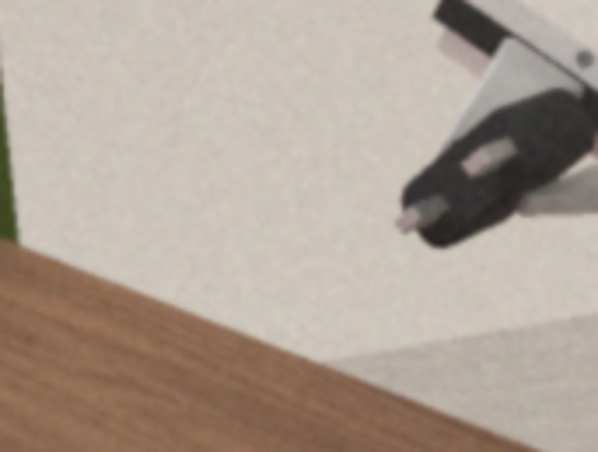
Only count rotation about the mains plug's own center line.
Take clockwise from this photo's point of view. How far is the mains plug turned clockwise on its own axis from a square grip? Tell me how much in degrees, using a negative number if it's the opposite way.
+21
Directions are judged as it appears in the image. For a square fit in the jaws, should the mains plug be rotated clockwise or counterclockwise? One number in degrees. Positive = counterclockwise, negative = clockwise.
+21
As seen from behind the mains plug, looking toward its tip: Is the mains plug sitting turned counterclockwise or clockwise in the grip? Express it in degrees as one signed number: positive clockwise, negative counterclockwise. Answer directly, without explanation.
-21
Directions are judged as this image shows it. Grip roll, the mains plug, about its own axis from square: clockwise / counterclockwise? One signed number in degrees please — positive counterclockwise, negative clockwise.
-21
